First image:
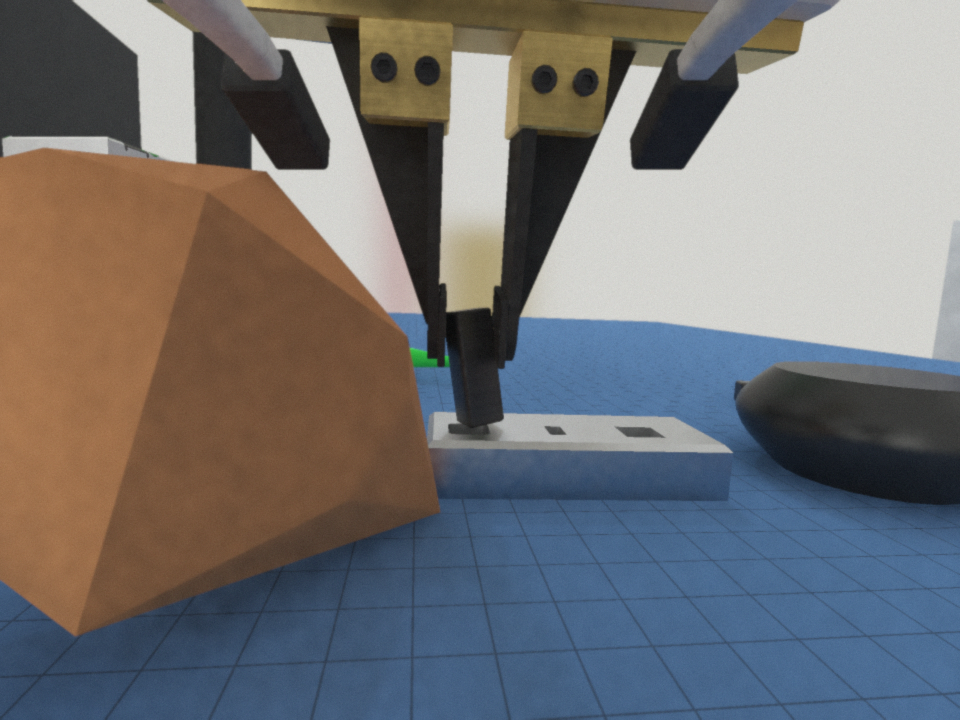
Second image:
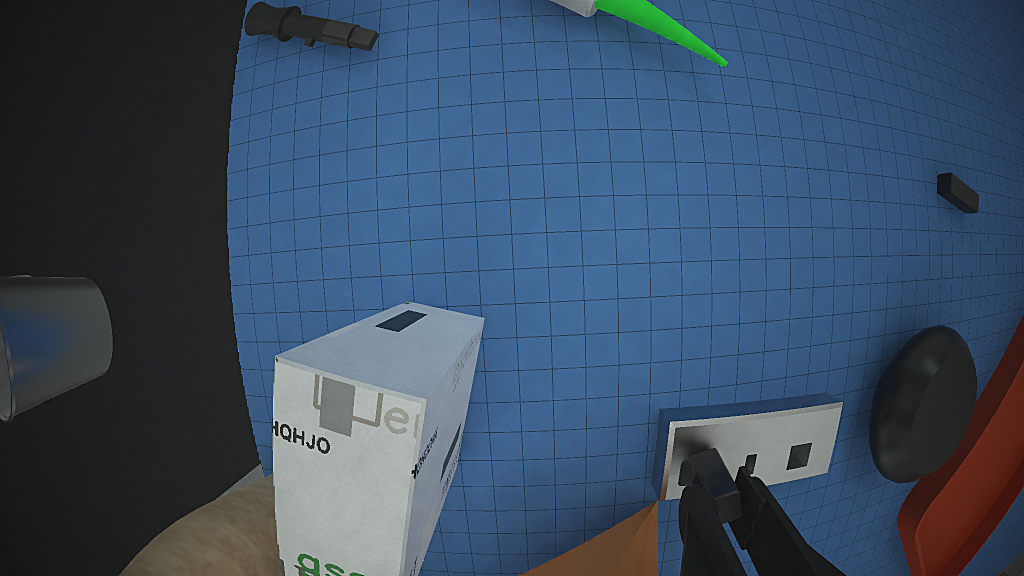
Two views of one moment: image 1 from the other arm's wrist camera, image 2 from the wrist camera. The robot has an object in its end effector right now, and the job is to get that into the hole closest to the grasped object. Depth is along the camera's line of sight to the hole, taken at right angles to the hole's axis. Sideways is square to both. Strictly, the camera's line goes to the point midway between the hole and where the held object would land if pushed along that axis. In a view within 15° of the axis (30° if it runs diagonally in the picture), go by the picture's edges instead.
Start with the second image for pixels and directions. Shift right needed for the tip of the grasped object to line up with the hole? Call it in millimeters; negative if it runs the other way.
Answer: -5
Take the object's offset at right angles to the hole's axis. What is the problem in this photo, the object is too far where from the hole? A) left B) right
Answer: B
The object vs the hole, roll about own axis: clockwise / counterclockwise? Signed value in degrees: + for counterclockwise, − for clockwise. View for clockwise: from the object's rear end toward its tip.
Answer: 19
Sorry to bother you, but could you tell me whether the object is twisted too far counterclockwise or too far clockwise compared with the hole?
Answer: Counterclockwise
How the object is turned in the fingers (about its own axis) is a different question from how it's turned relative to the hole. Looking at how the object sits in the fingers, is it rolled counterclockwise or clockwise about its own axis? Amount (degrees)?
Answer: counterclockwise, 19°
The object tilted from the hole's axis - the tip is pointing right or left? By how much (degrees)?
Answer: right, 7°
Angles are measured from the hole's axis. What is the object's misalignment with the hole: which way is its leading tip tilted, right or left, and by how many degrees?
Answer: Right, 7 degrees
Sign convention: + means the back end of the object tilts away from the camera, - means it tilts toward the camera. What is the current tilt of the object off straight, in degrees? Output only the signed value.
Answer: -6
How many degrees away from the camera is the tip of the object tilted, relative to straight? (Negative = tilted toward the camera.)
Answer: 6°
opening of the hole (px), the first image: (468, 428)
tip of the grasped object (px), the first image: (480, 421)
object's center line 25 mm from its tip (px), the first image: (467, 322)
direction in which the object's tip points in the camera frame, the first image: [0.12, 0.98, 0.13]
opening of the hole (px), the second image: (693, 472)
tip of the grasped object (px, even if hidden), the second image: (704, 463)
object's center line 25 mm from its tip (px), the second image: (722, 504)
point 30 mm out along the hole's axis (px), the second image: (728, 523)
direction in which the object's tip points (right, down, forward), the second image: [0.21, -0.07, 0.98]
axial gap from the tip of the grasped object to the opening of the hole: 1 mm
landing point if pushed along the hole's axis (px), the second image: (703, 462)
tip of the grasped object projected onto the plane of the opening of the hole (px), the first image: (480, 425)
